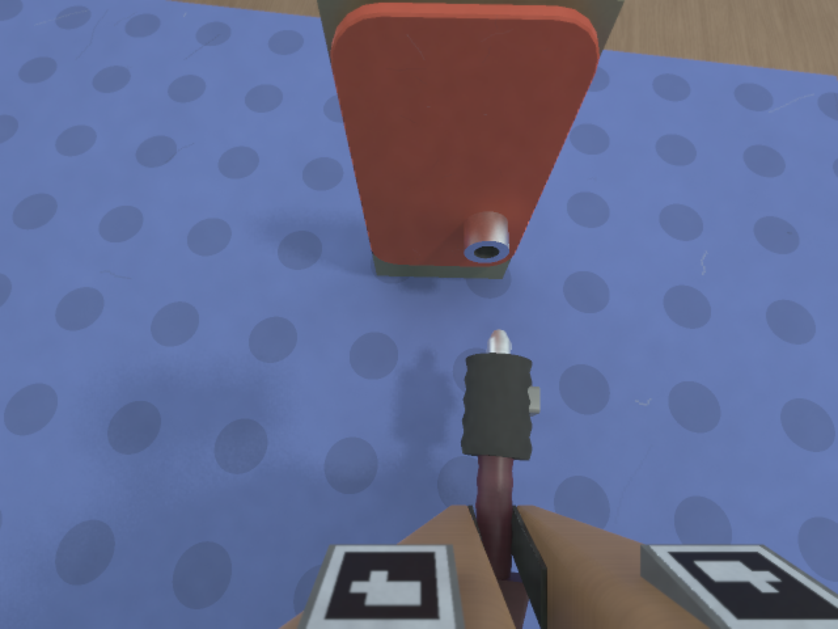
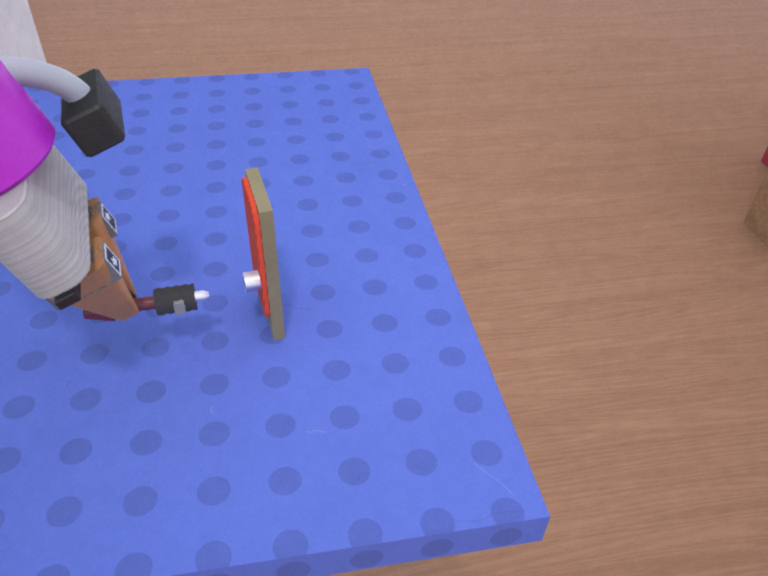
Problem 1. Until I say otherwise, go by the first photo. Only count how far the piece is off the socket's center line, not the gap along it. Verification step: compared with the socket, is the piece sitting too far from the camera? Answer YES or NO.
YES

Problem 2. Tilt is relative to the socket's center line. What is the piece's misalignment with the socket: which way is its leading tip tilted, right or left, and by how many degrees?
Right, 3.8 degrees

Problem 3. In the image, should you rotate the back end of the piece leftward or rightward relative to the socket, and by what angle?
Rightward, 3.8°

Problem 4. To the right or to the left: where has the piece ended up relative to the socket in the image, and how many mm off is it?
To the right, 2.8 mm
